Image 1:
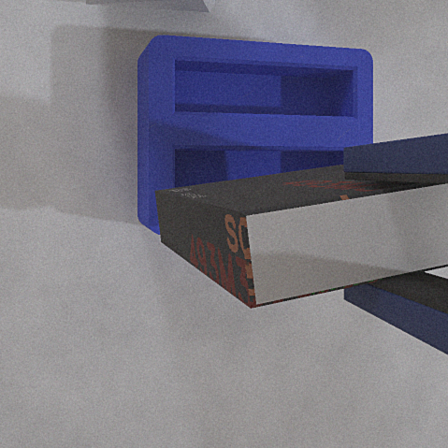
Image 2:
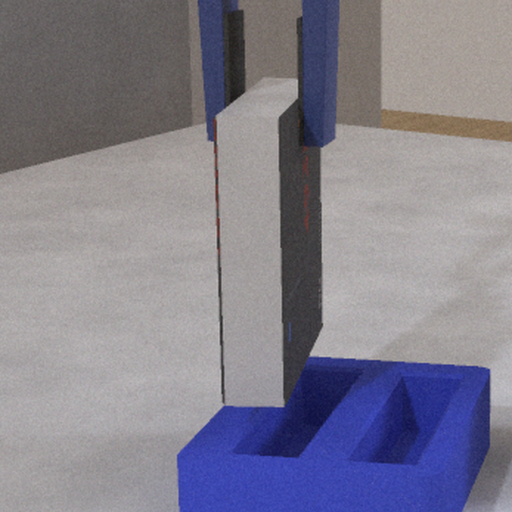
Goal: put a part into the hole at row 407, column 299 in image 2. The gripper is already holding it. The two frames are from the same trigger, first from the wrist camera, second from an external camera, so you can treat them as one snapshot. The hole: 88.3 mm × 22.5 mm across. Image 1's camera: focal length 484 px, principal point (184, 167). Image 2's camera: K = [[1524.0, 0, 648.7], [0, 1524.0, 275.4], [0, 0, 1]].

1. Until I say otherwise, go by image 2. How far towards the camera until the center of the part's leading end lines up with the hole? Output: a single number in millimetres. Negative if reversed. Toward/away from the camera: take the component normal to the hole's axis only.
14.2

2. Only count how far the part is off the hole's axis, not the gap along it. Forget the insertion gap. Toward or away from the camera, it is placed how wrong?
Too far away from the camera

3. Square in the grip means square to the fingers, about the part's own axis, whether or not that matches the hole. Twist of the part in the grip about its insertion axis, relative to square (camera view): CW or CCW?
CCW

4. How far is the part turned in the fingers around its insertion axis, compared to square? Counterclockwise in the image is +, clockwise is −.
7°

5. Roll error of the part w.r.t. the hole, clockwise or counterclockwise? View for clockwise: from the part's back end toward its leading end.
Counterclockwise

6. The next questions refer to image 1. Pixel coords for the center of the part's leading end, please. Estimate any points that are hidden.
(256, 201)

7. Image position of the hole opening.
(269, 173)

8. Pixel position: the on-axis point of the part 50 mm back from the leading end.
(316, 211)

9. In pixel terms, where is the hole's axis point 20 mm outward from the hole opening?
(289, 174)

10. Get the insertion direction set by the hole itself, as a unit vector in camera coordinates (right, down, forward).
[-0.25, 0.00, 0.97]

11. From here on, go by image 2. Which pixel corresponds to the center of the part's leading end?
(276, 364)

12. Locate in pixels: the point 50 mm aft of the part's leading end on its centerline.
(273, 228)

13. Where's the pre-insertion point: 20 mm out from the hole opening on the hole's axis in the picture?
(298, 353)

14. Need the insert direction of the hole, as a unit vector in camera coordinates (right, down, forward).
[-0.04, 0.96, 0.26]

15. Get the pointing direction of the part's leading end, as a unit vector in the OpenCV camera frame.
[-0.04, 0.96, 0.26]

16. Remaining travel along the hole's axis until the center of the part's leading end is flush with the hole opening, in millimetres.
11.4 mm

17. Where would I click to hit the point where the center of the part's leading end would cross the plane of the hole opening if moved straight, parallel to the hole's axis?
(277, 394)

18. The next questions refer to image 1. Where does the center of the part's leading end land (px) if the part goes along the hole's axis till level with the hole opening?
(246, 199)
